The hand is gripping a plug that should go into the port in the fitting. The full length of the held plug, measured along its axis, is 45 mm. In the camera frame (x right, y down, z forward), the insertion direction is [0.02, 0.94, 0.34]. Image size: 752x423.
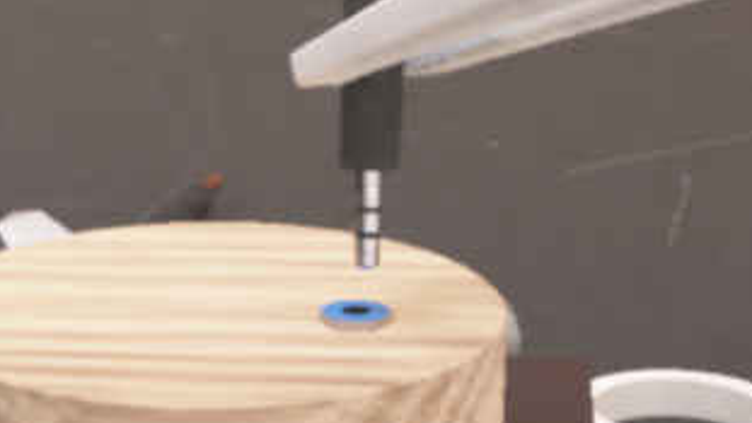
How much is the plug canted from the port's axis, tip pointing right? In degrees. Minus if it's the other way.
-1
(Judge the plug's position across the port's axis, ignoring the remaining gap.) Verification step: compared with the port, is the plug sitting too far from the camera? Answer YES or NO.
NO
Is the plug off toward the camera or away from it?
toward
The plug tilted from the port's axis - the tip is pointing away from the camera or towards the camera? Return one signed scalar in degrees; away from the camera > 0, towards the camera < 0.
-6
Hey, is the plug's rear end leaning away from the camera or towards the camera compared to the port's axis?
away
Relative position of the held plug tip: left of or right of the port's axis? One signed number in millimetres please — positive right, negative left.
1
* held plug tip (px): (366, 267)
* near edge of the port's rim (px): (355, 315)
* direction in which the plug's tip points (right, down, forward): [0.00, 0.97, 0.25]
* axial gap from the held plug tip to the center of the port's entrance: 7 mm
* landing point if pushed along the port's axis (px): (365, 316)
